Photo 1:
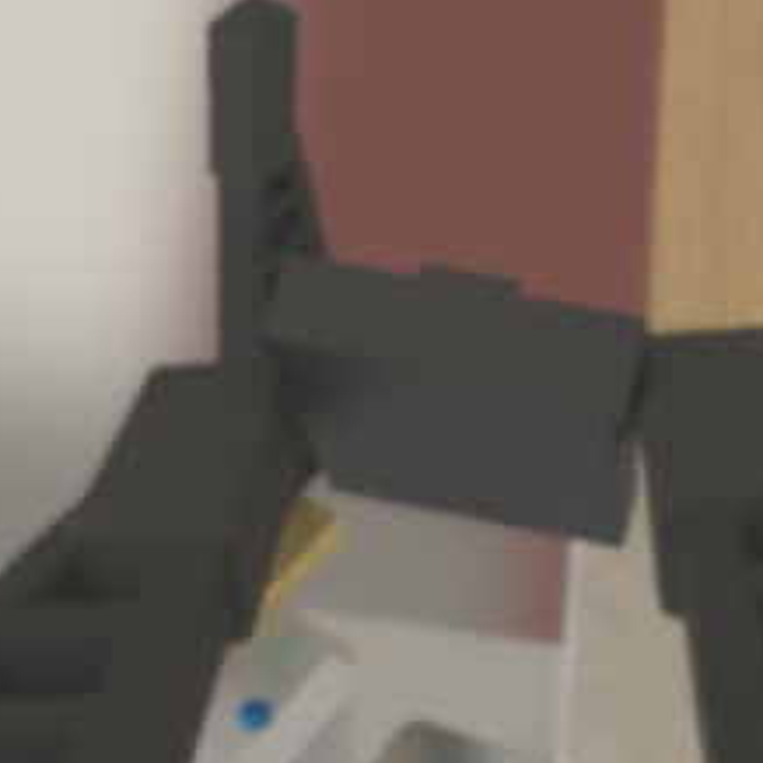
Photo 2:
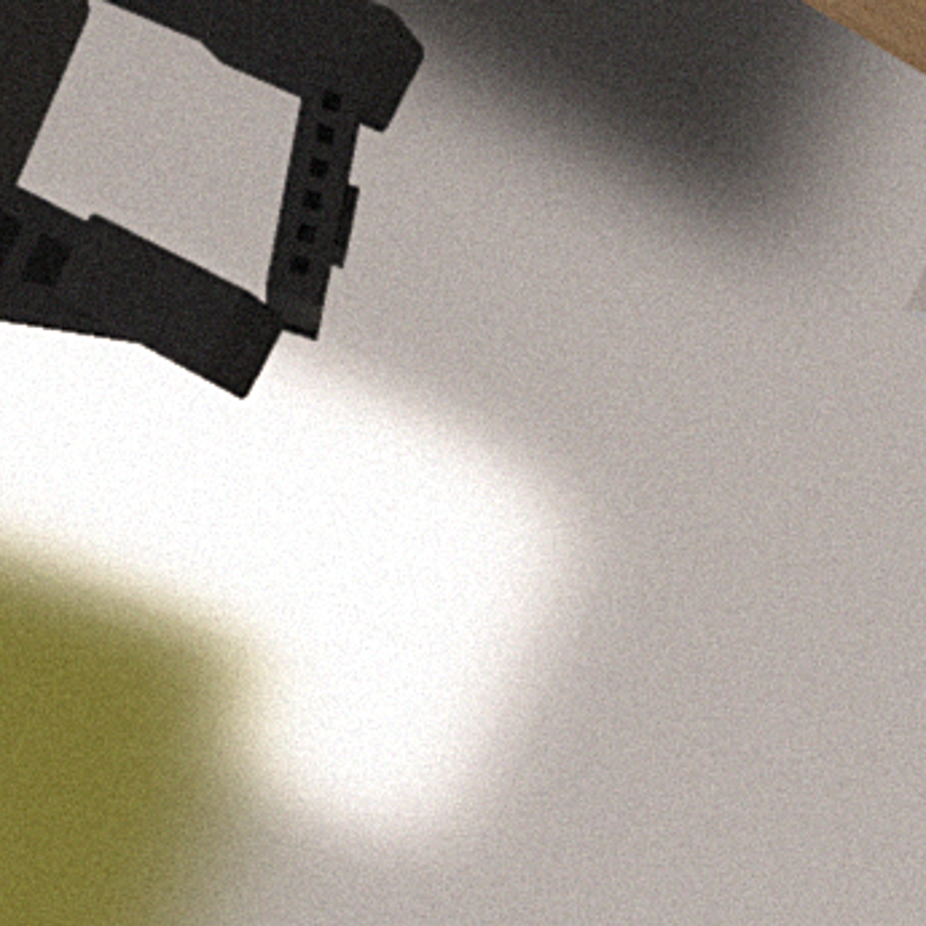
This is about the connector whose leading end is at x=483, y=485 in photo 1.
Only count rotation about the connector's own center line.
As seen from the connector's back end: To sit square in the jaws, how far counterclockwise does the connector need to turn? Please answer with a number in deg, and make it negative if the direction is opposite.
16

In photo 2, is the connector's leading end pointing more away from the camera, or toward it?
toward

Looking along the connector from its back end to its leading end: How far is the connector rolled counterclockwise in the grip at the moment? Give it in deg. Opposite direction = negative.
-16
